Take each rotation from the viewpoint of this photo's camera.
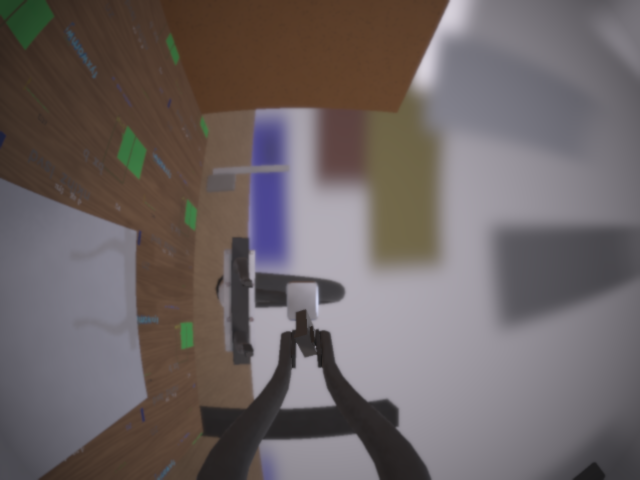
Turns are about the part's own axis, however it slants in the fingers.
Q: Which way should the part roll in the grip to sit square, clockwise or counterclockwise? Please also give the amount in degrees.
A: Clockwise, 19°

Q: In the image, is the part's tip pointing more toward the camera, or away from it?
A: Away
